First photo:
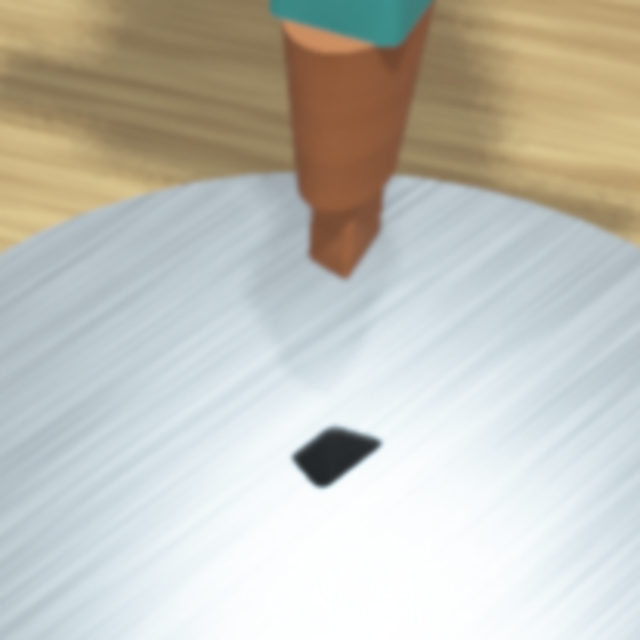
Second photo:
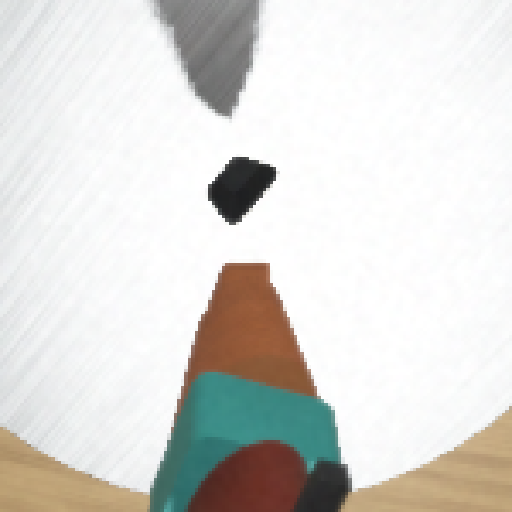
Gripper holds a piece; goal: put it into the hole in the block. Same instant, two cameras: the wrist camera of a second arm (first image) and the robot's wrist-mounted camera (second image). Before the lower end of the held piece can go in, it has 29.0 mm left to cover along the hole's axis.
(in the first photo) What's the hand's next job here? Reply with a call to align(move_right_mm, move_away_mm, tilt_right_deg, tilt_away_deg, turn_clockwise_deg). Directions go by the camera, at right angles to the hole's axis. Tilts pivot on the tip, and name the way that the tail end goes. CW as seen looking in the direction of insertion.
align(0.0, -0.1, -2, 0, 18)
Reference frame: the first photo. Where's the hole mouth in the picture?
(332, 453)
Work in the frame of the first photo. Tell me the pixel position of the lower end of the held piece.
(341, 249)
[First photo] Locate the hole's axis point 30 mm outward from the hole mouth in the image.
(341, 242)
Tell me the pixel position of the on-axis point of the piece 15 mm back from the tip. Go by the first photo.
(350, 129)
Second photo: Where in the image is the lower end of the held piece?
(236, 289)
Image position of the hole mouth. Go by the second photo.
(238, 187)
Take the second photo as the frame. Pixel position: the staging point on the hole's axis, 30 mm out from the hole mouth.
(235, 294)
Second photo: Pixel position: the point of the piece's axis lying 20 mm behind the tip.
(239, 387)
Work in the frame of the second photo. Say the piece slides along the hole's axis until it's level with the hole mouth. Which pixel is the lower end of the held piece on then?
(239, 186)
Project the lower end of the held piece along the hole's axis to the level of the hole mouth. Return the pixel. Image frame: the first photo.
(332, 453)
